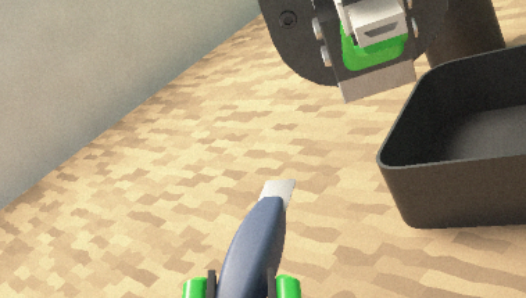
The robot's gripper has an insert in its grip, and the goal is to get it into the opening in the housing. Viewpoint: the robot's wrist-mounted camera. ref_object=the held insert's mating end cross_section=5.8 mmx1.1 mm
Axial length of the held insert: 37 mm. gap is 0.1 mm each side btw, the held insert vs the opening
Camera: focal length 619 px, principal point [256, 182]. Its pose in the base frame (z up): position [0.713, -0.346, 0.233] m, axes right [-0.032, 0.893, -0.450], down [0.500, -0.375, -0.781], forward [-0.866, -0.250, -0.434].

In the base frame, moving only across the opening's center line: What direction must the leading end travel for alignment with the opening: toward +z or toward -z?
+z

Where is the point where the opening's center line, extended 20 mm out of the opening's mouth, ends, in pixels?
[406, 82]

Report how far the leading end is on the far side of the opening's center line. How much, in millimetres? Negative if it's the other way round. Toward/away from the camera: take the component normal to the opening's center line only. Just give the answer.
+19.7

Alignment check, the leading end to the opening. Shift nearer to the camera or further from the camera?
Nearer

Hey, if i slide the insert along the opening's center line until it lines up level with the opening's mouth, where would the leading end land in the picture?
[279, 153]

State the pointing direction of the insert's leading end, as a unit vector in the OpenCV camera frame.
[0.22, -0.51, 0.83]

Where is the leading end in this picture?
[282, 182]

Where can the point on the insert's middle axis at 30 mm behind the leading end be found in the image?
[242, 289]

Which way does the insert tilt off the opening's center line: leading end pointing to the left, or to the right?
Right

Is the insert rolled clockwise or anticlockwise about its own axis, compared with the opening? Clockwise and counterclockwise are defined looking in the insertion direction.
Clockwise

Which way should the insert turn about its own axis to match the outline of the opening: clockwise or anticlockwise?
Anticlockwise

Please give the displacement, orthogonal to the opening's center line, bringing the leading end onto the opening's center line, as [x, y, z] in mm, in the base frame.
[1.6, 26.5, 14.7]

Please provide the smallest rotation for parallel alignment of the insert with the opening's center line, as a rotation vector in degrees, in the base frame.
[1, 10, 11]

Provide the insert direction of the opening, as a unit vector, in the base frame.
[-0.99, 0.00, 0.11]

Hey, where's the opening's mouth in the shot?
[381, 30]

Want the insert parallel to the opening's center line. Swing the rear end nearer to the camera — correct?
No
